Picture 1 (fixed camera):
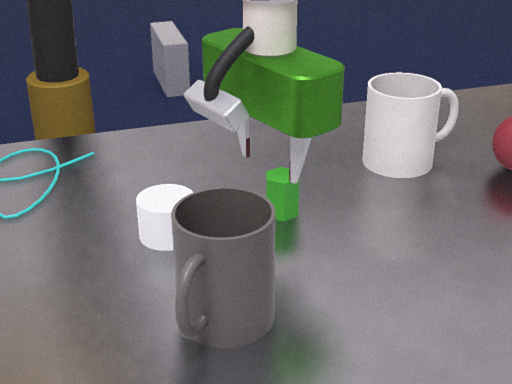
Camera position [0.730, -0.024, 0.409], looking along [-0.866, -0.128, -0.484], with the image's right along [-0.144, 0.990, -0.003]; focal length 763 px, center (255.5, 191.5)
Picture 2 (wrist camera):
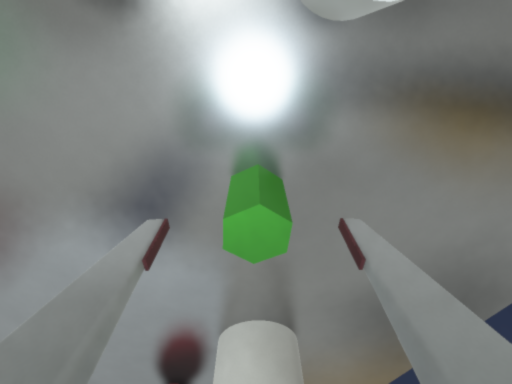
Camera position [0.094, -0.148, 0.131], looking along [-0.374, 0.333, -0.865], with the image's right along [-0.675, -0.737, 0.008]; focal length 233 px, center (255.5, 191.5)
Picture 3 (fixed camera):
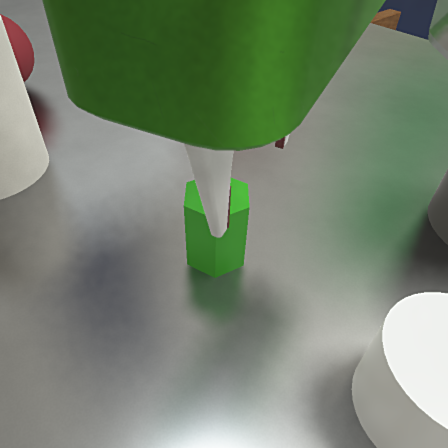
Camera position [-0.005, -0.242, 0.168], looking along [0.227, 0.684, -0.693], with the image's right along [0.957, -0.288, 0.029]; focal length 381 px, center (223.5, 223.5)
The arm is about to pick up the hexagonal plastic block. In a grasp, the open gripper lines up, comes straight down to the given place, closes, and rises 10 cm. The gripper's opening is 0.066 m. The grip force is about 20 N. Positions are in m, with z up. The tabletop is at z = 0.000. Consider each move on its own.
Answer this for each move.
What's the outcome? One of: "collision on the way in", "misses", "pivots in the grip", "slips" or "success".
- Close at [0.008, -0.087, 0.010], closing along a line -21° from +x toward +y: collision on the way in
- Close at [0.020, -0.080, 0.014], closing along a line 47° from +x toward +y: misses
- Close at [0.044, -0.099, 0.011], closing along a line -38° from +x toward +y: success
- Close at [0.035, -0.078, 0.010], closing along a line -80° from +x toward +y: collision on the way in
